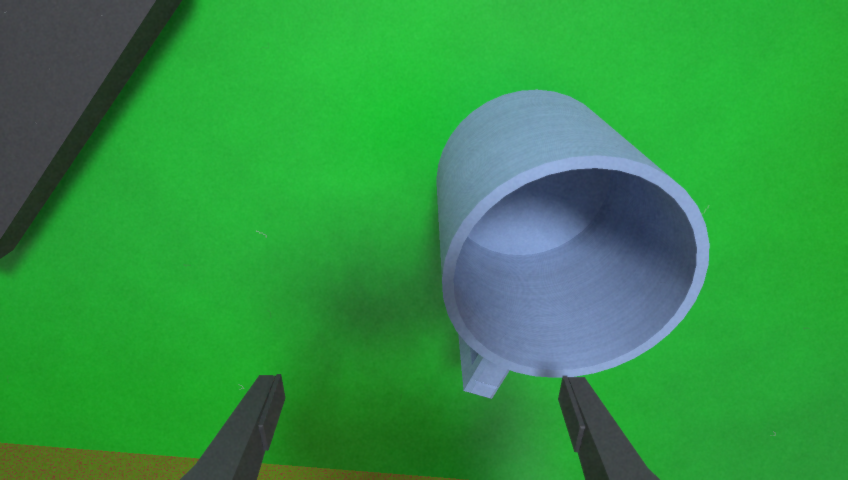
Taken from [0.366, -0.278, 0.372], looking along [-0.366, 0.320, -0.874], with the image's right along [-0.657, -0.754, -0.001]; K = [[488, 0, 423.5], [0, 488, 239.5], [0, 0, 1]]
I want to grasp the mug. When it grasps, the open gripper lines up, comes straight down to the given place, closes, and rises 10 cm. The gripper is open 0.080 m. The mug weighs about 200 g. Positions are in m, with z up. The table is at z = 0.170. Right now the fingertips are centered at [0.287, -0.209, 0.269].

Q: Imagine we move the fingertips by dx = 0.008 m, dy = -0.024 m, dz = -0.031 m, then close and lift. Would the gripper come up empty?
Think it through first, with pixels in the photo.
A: Open fingertips: [338, 264] and [586, 266]
Their height above the table: 0.069 m
Way in: clear.
The fingers overlap it by 0.011 m from their tips.
Width at the pads: 0.003 m
Once gripped, the pads press on it head-on.
Weight: about 200 g
Center of mass: [534, 226], 0.036 m horizontally from the middle of where it's gripped
The pads can hold that.
Answer: No.
